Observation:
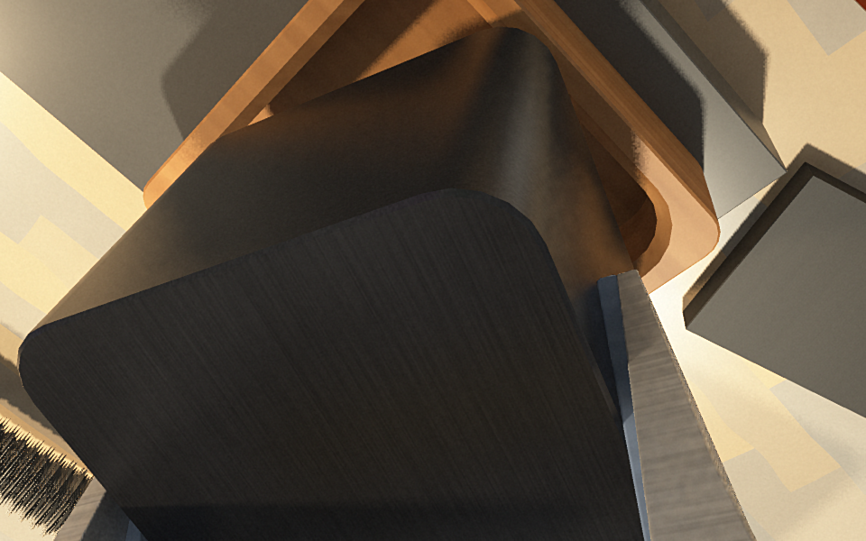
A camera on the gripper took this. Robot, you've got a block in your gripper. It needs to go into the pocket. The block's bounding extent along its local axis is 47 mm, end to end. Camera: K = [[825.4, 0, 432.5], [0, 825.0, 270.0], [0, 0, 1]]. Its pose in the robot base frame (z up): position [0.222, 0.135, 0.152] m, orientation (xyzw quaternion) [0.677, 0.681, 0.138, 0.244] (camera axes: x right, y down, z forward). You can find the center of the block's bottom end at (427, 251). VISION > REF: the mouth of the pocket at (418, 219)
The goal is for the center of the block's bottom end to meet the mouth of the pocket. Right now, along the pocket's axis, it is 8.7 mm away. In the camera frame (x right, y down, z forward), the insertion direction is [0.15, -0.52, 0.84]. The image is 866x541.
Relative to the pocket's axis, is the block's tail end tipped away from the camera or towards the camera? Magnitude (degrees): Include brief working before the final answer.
If it were straight, the block would be seen about 31° from end-on
It's seen about 31° from end-on
Its tail end leans 31 - 31 = 0°
=> 0°
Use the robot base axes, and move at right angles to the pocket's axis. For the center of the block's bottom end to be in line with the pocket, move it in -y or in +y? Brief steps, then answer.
Move right ≈ -2.8 mm, along [0.31, 0.95, 0.00]
Move away from the camera ≈ 0.3 mm, along [0.95, -0.31, 0.00]
y: -2.8 × 0.95 + 0.3 × -0.31 = -2.8 mm
=> -y
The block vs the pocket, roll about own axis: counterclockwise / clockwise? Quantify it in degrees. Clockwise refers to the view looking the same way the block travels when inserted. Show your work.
Across its leading end, its midline runs from (273, 301) to (606, 194)
Matched to the pocket, that would run from (312, 345) to (569, 135)
So it's rolled about 21° clockwise
=> Clockwise, 21°
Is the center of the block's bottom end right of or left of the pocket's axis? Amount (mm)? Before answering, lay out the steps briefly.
Leading end at (427, 251), pocket at (418, 219)
Gap along the axis ≈ 8.7 mm
Pushed straight in, it lands at (436, 223)
Its miss has a component of 18.5 px right
Scale that way ≈ 6.49 px/mm
Offset = 18.5 / 6.49 = 2.9 mm
=> Right, 2.9 mm
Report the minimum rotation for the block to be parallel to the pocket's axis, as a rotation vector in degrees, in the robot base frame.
[0, 0, 0]
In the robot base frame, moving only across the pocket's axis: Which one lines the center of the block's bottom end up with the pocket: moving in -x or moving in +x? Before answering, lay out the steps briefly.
Move right ≈ -2.8 mm, along [0.31, 0.95, 0.00]
Move away from the camera ≈ 0.3 mm, along [0.95, -0.31, 0.00]
x: -2.8 × 0.31 + 0.3 × 0.95 = -0.6 mm
=> -x
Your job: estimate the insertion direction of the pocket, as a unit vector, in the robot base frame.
[0.00, 0.00, -1.00]
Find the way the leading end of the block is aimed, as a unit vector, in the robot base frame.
[0.00, 0.00, -1.00]
